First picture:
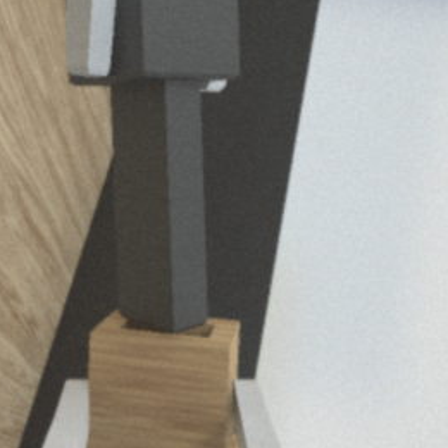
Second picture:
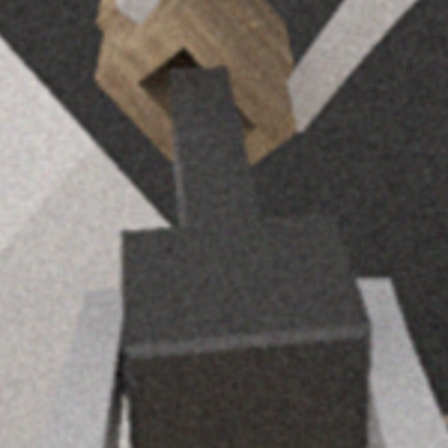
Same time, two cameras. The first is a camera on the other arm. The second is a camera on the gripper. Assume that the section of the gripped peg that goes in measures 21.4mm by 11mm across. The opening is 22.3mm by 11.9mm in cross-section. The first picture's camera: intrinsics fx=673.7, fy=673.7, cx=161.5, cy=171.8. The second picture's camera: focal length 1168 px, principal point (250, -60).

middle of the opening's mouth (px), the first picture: (168, 326)
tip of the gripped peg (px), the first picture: (162, 321)
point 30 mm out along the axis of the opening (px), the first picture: (173, 207)
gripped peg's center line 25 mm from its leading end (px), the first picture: (158, 223)
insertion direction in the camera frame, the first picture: [-0.04, 1.00, 0.06]
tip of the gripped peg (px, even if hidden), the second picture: (200, 116)
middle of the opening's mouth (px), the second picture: (197, 105)
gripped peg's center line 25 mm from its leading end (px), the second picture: (210, 183)
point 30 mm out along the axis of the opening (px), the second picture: (198, 179)
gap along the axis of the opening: 0.9 mm
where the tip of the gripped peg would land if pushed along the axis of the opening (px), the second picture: (199, 114)
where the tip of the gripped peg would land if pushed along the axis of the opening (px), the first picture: (162, 325)
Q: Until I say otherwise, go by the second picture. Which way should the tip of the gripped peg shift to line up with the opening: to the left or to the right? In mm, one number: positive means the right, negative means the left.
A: -0.4
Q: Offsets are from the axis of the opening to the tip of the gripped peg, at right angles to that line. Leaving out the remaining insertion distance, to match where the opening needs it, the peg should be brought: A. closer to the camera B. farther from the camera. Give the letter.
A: A
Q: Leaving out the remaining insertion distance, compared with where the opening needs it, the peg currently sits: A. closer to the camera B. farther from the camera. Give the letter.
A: B
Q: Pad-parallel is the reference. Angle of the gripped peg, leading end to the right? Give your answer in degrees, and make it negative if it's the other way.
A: -5
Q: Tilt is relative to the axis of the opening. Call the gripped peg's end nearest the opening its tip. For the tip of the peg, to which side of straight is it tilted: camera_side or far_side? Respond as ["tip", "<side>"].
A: ["tip", "camera_side"]
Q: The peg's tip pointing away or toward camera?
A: toward
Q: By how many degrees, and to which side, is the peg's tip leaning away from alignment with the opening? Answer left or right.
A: 4 degrees, left
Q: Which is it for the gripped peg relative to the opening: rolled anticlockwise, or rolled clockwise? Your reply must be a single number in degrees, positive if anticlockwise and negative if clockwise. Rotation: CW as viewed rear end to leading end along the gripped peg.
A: -37
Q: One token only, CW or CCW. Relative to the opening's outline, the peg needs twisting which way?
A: CCW
